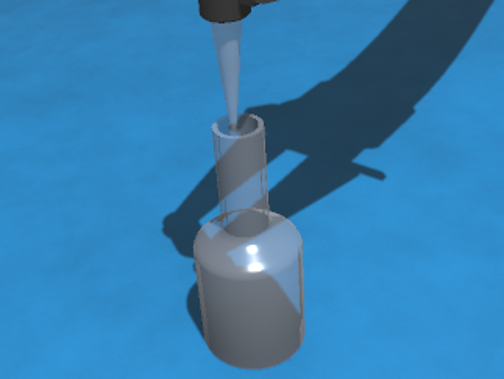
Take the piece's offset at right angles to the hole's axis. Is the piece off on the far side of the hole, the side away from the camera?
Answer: No
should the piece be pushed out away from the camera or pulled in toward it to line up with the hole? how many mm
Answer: pushed out away from the camera, 6 mm
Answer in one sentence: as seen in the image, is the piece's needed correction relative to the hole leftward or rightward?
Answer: Its needed correction is rightward.
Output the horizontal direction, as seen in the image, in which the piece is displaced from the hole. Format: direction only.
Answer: left
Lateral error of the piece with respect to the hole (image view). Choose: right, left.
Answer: Left
